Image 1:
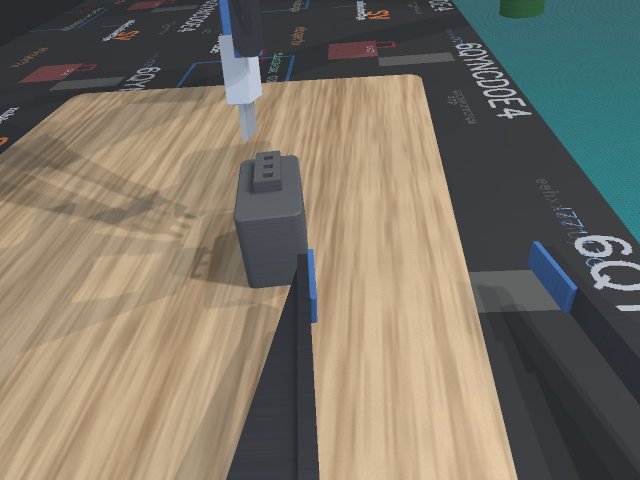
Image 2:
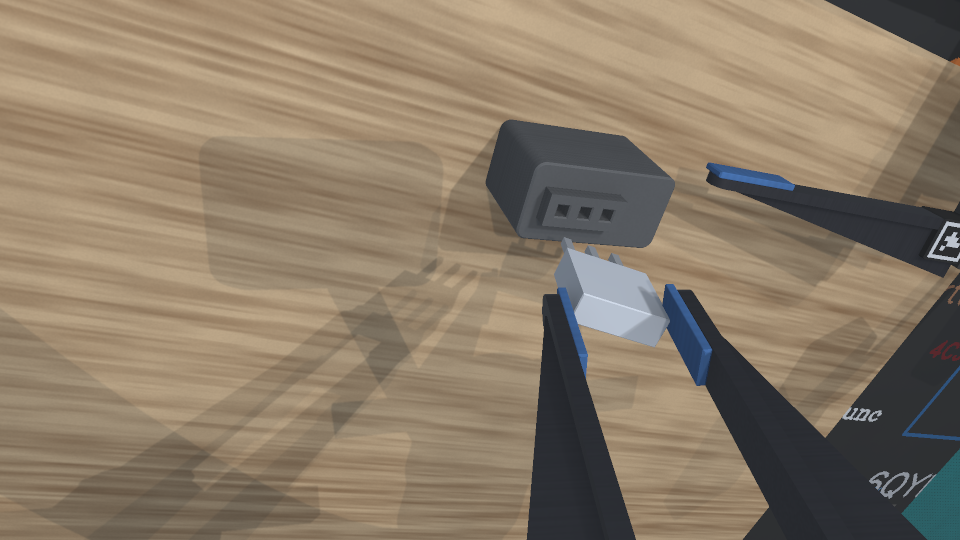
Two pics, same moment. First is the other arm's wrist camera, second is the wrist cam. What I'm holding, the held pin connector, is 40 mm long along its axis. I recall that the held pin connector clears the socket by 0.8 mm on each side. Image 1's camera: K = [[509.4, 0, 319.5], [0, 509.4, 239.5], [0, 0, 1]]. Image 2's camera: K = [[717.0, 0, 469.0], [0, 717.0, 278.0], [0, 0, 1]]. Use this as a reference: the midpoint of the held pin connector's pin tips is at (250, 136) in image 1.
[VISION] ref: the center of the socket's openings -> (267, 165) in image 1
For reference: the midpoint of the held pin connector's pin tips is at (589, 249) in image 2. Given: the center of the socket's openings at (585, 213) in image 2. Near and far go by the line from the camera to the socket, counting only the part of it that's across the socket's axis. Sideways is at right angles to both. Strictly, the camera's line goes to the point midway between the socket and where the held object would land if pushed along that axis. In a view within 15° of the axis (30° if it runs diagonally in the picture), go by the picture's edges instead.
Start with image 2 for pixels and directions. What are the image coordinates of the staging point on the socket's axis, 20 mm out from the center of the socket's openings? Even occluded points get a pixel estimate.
(612, 246)

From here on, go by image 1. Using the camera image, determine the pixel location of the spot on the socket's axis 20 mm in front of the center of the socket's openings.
(260, 122)

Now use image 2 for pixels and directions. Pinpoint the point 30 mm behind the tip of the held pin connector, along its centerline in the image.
(611, 301)

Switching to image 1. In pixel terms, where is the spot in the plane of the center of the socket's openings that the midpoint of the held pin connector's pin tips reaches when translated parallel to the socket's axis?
(255, 164)

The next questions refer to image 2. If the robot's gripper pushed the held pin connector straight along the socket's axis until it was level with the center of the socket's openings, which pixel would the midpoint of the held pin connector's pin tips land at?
(573, 227)

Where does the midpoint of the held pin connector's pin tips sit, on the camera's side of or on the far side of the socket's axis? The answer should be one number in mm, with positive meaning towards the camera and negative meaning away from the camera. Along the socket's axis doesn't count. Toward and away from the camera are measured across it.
-1

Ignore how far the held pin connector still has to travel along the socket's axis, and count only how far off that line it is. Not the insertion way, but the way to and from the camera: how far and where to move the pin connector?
1 mm closer to the camera

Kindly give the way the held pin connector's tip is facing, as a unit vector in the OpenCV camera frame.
[-0.05, -0.50, 0.87]

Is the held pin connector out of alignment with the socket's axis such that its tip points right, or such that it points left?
Right

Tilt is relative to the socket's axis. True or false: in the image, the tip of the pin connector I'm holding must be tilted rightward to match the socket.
False

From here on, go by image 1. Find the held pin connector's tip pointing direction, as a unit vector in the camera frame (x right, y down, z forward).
[0.07, 0.92, 0.39]

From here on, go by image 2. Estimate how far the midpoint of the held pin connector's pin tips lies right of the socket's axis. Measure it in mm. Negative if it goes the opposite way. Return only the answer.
-6

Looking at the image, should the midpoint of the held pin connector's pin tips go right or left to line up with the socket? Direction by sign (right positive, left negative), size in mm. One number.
6

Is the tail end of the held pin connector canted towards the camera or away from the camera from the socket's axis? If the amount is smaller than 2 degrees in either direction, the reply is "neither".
Towards

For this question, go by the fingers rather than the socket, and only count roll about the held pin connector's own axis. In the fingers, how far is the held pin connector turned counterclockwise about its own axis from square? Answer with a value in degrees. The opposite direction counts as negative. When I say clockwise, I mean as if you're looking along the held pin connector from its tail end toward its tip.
-21.4

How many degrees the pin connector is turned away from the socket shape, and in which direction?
7.5° clockwise

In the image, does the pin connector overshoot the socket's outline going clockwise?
Yes.

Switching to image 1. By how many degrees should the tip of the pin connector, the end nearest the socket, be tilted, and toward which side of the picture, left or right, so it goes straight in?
3.1° to the right

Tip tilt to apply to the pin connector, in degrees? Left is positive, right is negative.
-3.1°
